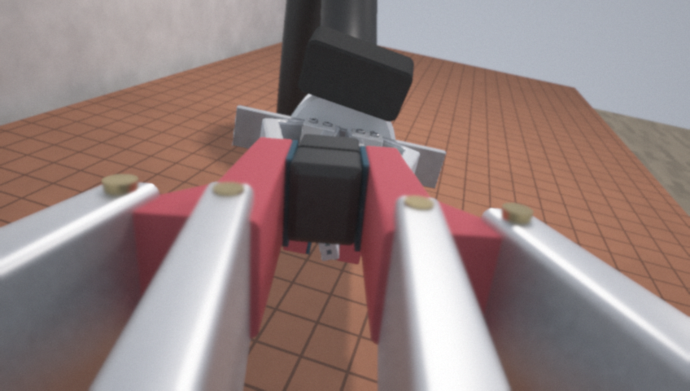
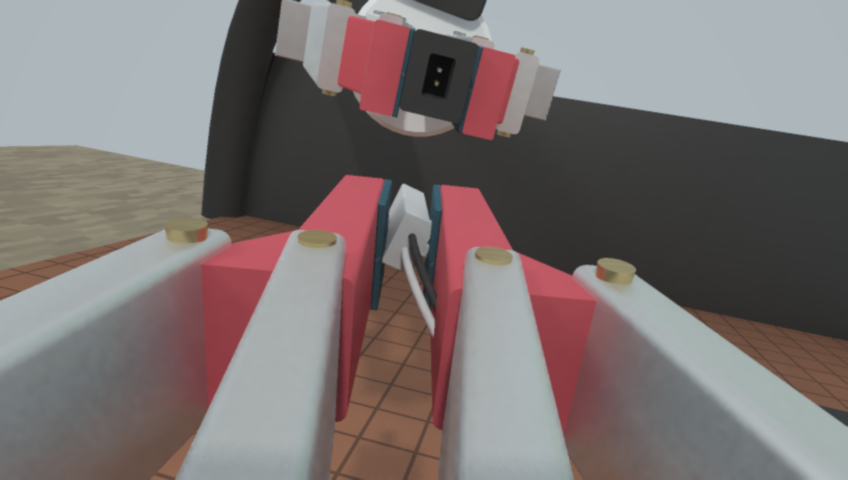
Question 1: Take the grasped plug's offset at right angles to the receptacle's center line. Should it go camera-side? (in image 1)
Yes.
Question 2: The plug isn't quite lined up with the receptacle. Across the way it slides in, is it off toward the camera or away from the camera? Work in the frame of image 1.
away
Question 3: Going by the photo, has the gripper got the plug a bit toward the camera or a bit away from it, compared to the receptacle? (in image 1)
A bit away from the camera, 28.2 mm.
